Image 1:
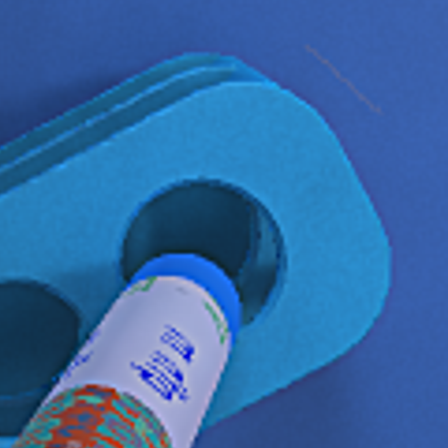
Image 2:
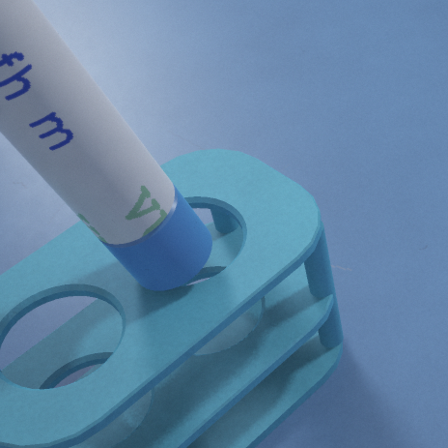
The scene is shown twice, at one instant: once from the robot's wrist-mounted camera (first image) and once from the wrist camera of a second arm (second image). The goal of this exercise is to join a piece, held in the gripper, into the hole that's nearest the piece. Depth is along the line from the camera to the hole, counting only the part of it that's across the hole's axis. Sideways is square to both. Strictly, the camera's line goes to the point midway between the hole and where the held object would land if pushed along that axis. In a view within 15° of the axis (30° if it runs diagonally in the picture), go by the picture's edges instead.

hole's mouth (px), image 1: (200, 264)
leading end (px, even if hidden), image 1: (183, 309)
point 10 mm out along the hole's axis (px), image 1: (212, 280)
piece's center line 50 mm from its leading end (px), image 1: (122, 418)
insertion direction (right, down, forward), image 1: [0.00, -0.01, 1.00]
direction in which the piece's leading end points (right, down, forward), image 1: [0.25, -0.02, 0.97]
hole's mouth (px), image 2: (185, 239)
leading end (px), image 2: (175, 258)
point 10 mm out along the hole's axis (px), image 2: (172, 200)
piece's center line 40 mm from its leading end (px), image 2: (46, 103)
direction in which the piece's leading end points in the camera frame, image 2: [0.26, 0.59, 0.77]
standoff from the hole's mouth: 1.8 mm
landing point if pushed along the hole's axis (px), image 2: (177, 264)
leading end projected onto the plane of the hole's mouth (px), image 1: (181, 306)
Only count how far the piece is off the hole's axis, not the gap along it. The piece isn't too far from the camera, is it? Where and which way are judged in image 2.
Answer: No, it isn't.
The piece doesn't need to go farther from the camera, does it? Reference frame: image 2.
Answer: Yes, it does.
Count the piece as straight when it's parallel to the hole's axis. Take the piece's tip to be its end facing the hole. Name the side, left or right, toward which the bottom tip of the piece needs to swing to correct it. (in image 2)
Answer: left
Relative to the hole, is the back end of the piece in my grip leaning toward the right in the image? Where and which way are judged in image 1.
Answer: No
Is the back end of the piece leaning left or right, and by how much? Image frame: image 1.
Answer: Left, 15°
